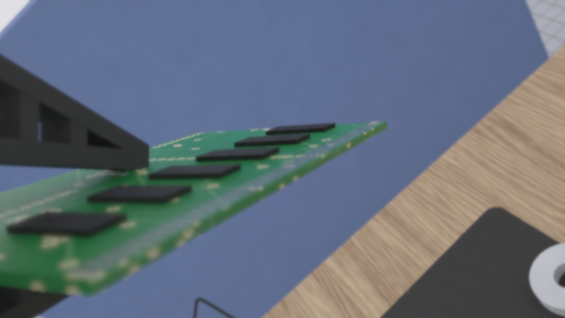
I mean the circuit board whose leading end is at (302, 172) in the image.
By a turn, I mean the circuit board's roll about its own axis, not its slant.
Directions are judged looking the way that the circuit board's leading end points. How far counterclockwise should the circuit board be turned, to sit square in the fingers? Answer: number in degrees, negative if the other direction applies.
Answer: +15
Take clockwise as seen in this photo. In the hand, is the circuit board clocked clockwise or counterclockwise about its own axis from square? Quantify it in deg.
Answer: Counterclockwise, 15°
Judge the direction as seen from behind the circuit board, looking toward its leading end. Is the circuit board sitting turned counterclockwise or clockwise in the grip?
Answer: Clockwise
